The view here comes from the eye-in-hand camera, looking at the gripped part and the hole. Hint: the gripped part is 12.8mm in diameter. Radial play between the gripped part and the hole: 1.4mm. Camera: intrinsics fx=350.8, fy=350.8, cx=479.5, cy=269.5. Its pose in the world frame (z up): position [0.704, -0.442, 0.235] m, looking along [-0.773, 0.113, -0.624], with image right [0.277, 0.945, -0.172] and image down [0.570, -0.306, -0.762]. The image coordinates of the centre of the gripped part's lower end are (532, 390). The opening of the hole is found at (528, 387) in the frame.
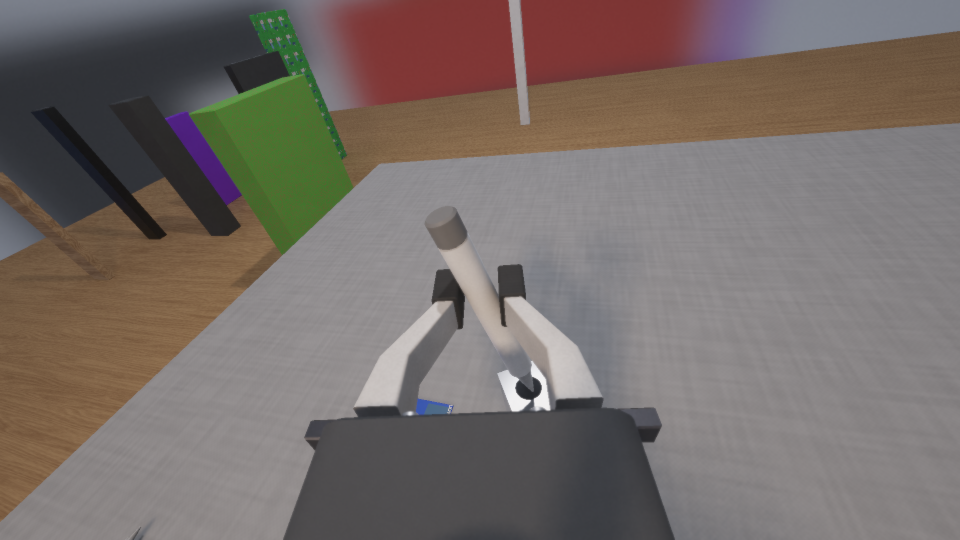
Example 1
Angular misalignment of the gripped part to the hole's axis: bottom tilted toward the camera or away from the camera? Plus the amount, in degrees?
0°
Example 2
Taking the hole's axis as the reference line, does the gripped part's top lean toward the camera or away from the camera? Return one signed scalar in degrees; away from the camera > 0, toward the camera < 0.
0
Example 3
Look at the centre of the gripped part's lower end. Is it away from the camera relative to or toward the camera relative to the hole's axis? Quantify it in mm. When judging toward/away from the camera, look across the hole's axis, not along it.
toward, 5 mm
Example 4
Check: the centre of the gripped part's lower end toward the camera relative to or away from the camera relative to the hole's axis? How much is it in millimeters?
toward, 5 mm
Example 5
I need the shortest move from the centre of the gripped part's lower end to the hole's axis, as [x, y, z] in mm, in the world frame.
[-5.5, -0.8, 0.0]
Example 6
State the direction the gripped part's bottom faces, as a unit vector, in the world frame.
[0.06, 0.19, -0.98]
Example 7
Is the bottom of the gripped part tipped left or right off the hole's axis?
right
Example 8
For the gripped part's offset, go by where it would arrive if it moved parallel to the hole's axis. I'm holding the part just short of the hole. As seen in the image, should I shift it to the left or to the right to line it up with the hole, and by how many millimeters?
To the left, 2 mm
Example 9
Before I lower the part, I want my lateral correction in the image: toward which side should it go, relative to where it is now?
The left.
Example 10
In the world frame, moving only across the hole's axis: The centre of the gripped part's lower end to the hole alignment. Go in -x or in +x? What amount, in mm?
-x, 5 mm
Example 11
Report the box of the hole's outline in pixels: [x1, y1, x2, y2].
[515, 375, 542, 400]
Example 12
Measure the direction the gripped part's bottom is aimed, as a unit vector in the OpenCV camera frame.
[0.37, 0.72, 0.59]
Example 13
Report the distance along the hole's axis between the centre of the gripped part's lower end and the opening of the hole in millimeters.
4 mm
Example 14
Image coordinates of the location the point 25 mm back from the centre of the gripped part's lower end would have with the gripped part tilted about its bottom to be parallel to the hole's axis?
(529, 364)
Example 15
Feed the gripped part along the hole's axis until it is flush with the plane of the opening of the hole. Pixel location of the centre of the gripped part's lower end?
(533, 395)
